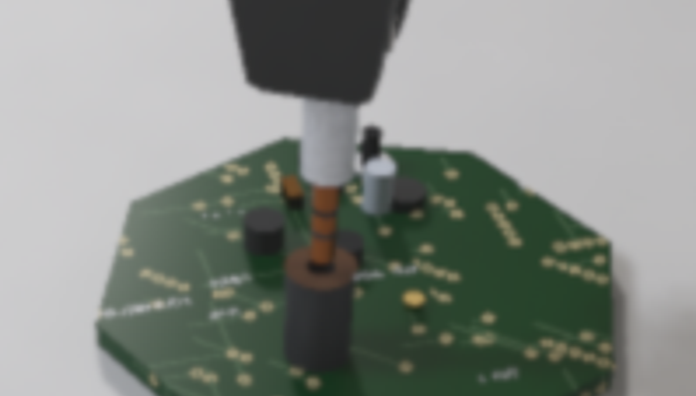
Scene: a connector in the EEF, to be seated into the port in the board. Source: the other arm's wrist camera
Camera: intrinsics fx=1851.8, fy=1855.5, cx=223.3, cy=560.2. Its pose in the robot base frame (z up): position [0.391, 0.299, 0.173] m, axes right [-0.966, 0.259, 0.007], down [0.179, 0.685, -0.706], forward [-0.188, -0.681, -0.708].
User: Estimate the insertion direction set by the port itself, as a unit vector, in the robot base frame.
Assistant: [0.00, 0.00, -1.00]
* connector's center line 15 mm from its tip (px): (327, 164)
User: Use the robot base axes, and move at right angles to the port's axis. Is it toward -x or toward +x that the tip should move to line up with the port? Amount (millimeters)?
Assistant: -x, 0.6 mm
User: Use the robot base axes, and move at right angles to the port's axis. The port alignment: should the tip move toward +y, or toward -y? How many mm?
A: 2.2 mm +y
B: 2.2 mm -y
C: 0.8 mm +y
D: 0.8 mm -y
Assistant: B
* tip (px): (322, 258)
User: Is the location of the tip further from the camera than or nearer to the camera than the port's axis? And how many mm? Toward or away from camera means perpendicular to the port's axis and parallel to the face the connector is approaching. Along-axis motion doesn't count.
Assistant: nearer, 2.3 mm
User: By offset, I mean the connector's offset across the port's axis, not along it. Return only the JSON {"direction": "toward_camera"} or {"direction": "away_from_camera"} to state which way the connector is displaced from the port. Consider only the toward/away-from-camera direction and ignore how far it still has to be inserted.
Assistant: {"direction": "toward_camera"}
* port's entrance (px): (321, 267)
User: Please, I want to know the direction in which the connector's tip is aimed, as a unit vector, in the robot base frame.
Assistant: [0.01, 0.01, -1.00]
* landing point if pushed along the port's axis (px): (321, 276)
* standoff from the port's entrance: 3.1 mm
